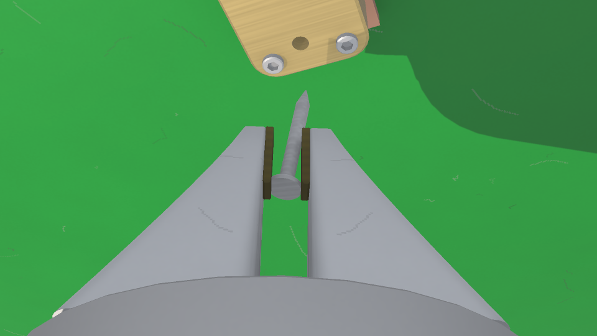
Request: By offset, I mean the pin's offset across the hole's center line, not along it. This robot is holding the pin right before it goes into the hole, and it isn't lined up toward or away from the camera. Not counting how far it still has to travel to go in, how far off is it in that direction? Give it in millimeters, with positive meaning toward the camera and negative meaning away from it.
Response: -1.0 mm
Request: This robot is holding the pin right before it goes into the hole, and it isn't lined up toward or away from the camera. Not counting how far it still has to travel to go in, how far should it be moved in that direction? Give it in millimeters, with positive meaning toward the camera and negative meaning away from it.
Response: +1.0 mm
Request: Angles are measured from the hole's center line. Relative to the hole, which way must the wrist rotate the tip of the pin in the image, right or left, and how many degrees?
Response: Left, 8.3 degrees
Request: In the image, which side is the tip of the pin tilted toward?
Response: Right
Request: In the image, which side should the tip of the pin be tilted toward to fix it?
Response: Left
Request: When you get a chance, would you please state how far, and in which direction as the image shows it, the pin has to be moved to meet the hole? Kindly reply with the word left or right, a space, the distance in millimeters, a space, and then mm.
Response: left 1.3 mm
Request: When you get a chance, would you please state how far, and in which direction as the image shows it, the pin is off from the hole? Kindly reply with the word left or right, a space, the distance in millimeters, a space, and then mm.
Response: right 1.3 mm
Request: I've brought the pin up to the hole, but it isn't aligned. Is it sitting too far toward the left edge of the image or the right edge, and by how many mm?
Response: The right edge, 1.3 mm
